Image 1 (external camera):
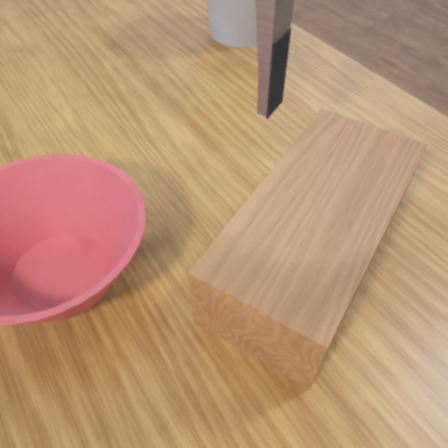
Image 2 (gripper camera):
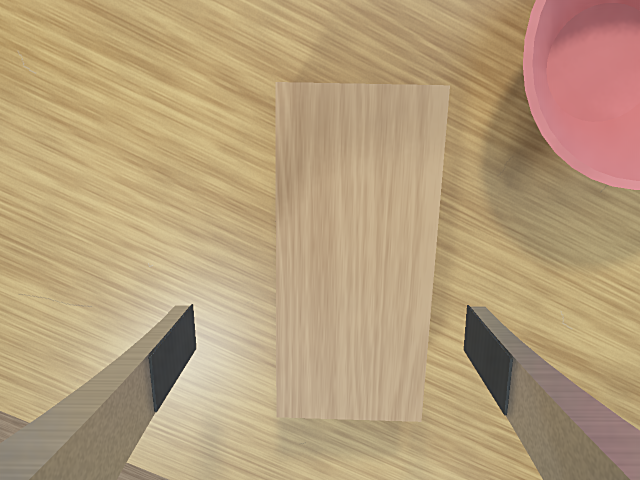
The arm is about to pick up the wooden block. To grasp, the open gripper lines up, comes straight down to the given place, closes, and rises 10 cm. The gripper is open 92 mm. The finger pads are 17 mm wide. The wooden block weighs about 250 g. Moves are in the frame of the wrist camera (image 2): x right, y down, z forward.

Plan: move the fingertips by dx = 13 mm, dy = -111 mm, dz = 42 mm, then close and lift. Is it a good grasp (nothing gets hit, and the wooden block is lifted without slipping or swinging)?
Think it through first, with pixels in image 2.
Open fingertips: (250, 54) and (461, 53)
Their height above the table: 11 mm
Way in: clear.
Between the pads: nothing. They close 7 mm to the side of it.
Answer: No

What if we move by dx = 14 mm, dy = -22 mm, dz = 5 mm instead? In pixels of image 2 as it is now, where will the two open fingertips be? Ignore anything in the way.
(238, 262) and (500, 262)

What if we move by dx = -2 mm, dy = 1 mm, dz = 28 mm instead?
(209, 316) and (437, 317)
